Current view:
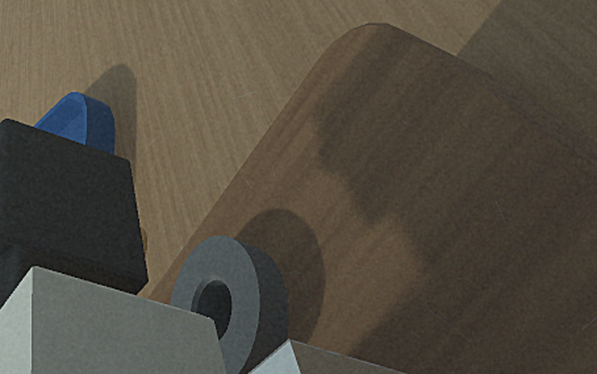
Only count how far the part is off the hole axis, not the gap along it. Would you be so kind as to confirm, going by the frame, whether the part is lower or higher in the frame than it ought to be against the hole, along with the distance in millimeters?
Higher, 5 mm
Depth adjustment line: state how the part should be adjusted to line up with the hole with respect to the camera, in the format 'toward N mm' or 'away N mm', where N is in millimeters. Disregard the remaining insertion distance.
toward 4 mm
